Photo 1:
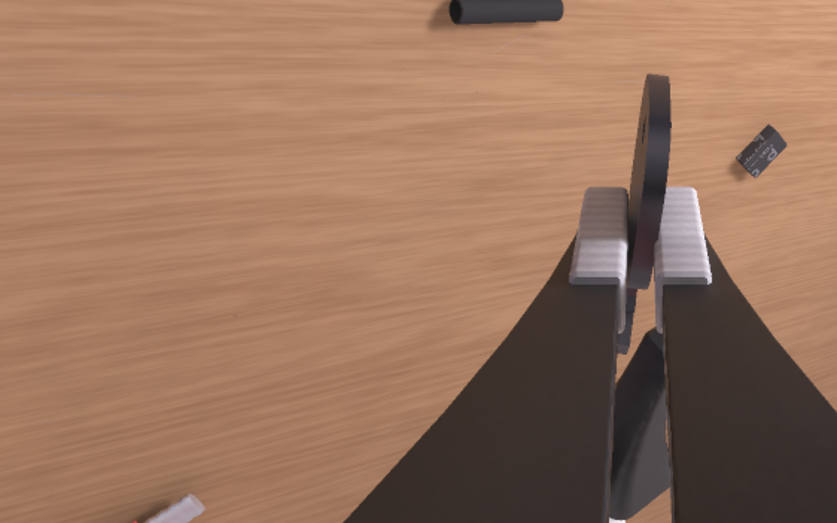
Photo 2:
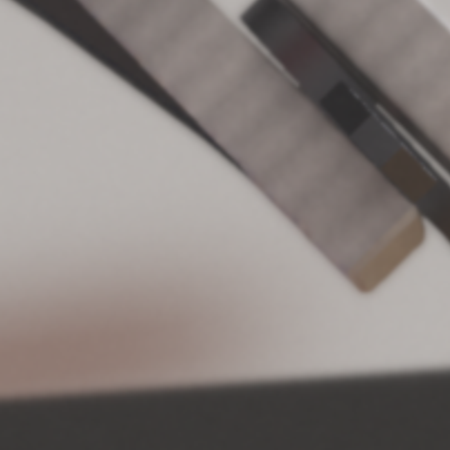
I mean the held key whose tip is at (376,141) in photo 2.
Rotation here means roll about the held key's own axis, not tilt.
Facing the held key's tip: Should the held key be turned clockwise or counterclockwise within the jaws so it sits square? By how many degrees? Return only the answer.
0°
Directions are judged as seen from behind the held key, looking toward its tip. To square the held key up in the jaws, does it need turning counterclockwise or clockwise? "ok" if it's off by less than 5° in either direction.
ok
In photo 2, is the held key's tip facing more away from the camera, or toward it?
toward
